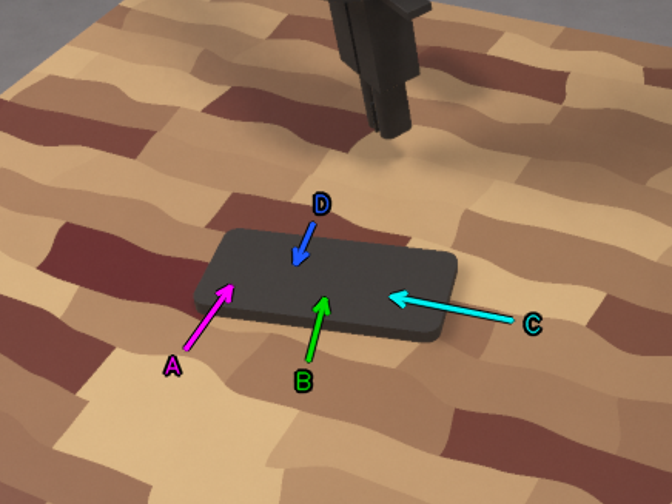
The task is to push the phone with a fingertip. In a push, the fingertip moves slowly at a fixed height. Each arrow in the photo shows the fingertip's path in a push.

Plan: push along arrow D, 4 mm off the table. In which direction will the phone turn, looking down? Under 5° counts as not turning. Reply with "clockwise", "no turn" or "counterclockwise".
counterclockwise
